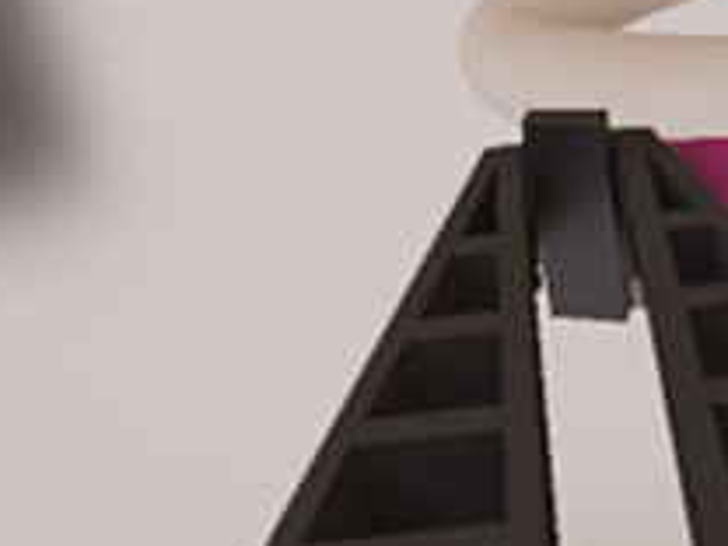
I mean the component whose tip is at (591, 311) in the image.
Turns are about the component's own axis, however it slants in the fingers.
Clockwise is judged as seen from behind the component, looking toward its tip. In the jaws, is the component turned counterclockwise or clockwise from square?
Clockwise
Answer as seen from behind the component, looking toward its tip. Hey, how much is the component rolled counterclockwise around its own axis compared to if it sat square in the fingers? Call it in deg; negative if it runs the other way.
-18
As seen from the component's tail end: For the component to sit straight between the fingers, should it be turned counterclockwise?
Yes
